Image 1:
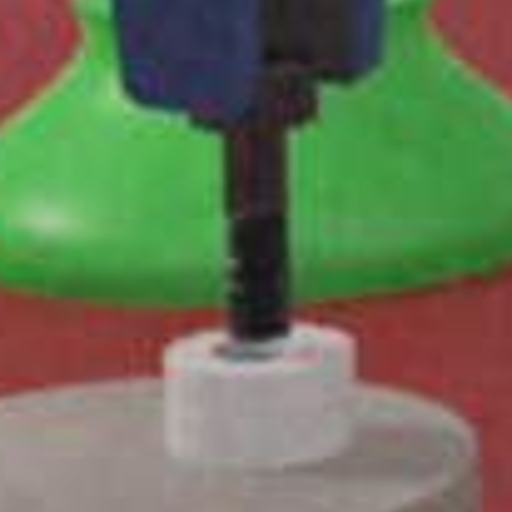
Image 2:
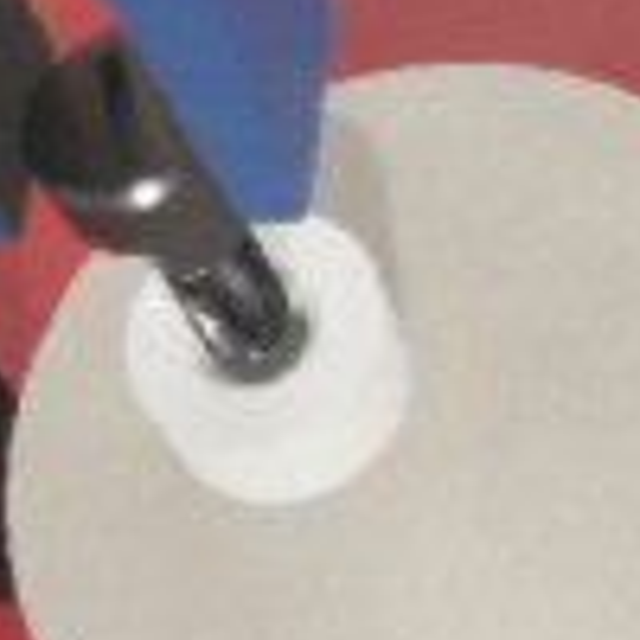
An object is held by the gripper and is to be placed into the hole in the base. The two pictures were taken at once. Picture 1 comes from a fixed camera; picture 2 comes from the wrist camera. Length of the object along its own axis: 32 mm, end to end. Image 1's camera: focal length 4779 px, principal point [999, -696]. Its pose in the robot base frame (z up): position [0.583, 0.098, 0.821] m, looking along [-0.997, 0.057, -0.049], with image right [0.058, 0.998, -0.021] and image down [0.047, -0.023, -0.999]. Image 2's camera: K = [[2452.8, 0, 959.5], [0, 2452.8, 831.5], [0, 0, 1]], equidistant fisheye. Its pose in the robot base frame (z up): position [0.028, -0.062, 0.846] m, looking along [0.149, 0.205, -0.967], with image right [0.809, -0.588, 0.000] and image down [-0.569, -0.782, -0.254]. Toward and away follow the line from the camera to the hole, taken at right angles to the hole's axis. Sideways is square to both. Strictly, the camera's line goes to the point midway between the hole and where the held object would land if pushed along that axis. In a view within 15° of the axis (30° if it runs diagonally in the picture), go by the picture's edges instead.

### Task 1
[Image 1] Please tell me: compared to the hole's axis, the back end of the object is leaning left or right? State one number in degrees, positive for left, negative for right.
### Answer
0
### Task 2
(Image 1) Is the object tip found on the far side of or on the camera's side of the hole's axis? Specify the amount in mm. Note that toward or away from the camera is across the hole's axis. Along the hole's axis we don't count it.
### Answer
far side, 0.2 mm
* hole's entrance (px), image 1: [259, 349]
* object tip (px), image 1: [259, 334]
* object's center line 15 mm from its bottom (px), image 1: [256, 206]
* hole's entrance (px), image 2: [252, 327]
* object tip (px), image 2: [245, 318]
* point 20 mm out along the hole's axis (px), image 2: [182, 206]
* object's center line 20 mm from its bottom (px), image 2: [173, 196]
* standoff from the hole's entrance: 1.7 mm
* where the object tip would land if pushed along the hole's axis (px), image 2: [250, 328]
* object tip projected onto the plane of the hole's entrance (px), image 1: [260, 348]
